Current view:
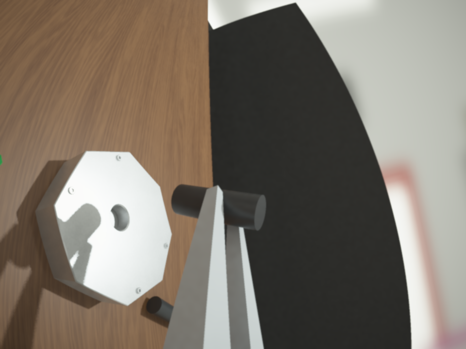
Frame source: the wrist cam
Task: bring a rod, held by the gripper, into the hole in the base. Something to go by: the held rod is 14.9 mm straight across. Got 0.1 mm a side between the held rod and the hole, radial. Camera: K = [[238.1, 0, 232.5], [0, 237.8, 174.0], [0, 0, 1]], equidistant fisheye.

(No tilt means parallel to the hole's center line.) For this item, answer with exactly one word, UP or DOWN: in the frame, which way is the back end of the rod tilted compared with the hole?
DOWN
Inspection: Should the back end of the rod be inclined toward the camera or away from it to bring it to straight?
The back end should be inclined 6.1° away from the camera.
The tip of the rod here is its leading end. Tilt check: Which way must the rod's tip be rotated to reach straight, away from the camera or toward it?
The tip must be rotated 6.1° toward the camera.
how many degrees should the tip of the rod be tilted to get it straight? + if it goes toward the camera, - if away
+6.1°
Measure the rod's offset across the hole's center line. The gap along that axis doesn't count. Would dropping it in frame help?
Yes
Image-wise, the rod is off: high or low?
High
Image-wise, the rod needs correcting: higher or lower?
Lower
